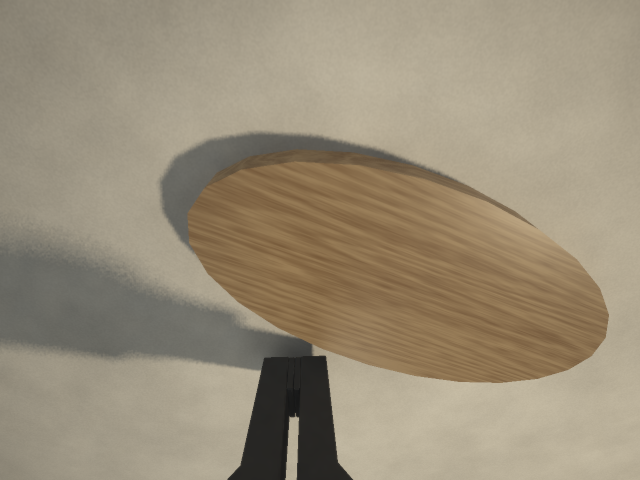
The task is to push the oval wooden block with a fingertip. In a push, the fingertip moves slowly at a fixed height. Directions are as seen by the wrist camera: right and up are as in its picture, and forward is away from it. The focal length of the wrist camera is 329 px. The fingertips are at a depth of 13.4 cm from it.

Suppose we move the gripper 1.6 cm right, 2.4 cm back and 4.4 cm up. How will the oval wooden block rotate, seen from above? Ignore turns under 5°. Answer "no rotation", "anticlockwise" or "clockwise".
clockwise

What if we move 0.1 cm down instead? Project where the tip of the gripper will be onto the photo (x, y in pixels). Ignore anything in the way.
(296, 374)

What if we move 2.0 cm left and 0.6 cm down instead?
(246, 385)
